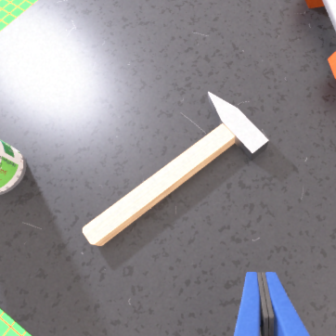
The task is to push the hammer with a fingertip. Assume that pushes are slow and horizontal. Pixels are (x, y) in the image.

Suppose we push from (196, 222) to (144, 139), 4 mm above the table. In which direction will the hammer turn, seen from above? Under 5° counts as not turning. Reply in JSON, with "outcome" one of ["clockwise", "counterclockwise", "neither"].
{"outcome": "clockwise"}
